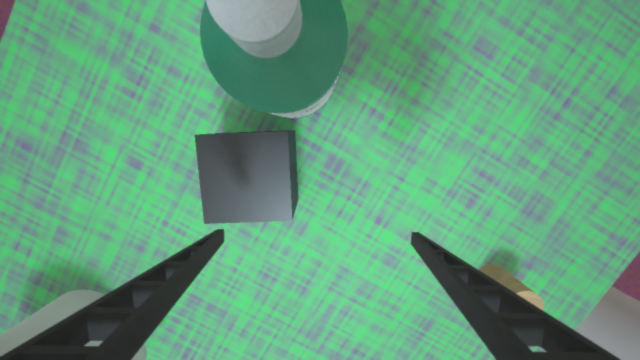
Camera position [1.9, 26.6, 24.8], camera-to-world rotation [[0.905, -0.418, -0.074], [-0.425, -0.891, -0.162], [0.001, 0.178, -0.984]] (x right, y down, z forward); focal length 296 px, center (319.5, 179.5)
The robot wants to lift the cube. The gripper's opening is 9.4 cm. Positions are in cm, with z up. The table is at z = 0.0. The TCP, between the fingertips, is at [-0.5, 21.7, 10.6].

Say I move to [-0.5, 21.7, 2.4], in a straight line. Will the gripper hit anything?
Yes

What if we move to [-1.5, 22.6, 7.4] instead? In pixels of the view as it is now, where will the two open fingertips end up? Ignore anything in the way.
[221, 210] and [375, 212]

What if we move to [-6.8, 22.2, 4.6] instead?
[171, 234] and [302, 236]

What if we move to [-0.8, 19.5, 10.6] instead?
[240, 274] and [422, 276]

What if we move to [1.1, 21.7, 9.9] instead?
[257, 217] and [436, 219]
